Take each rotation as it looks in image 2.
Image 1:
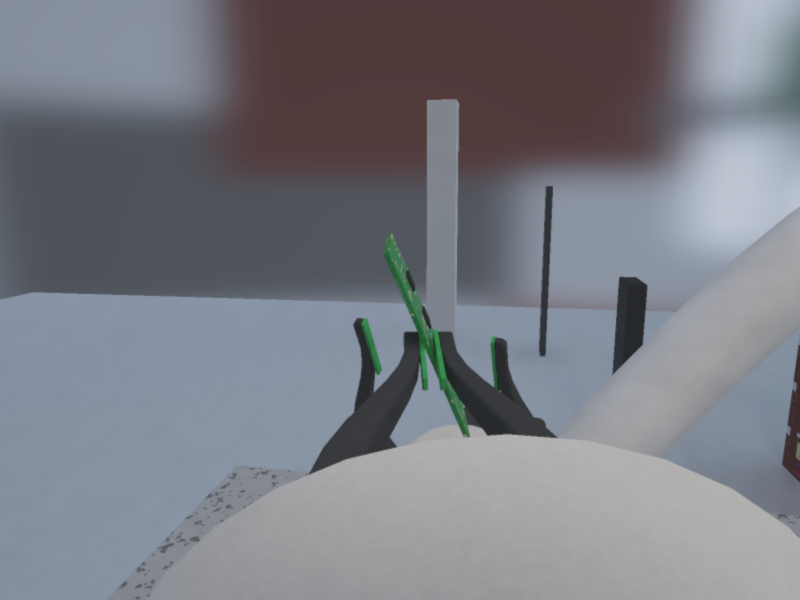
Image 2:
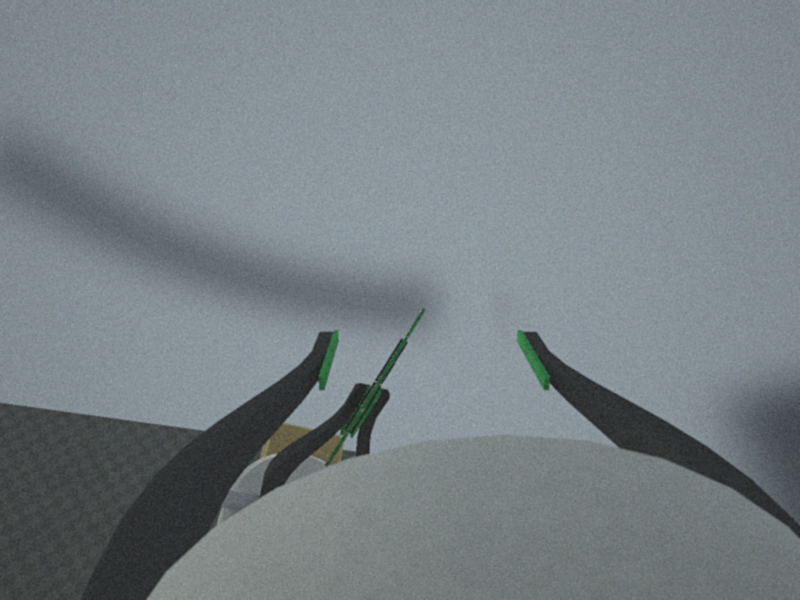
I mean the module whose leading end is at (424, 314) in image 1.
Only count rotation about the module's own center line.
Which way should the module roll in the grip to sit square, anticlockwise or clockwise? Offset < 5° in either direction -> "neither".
Anticlockwise
